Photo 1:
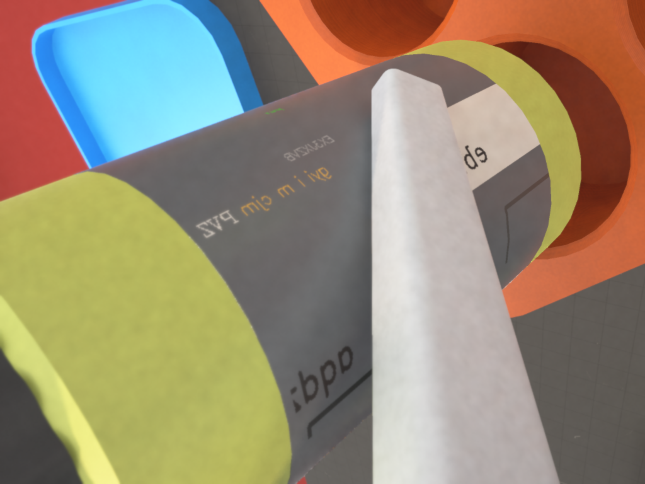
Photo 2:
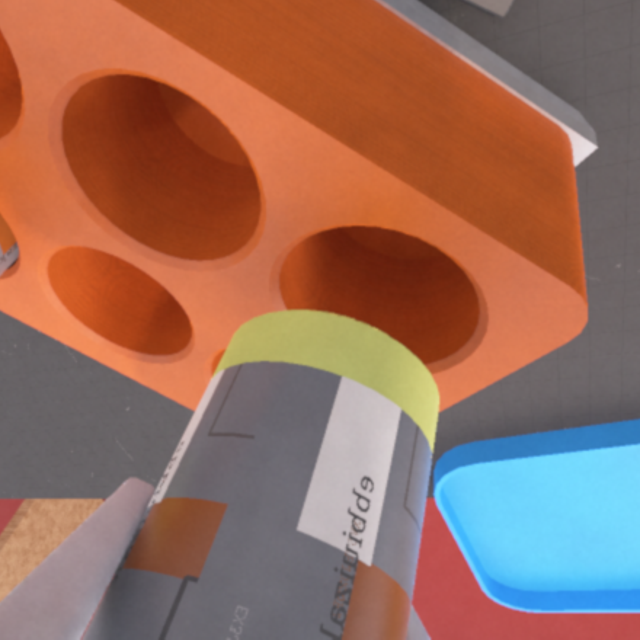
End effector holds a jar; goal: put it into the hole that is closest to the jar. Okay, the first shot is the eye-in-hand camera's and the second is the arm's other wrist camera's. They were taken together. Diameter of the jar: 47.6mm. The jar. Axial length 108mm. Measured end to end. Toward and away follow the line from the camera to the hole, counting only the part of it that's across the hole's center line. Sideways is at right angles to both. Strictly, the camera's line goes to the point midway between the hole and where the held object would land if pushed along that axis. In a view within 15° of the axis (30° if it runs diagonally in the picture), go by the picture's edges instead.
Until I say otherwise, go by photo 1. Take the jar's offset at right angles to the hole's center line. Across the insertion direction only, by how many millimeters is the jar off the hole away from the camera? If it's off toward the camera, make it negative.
-3 mm
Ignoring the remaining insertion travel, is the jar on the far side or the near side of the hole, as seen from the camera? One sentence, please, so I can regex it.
It is on the near side.
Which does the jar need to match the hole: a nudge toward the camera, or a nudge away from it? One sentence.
It needs a nudge away from the camera.
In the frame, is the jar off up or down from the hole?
up
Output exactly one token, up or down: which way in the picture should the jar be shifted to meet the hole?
down
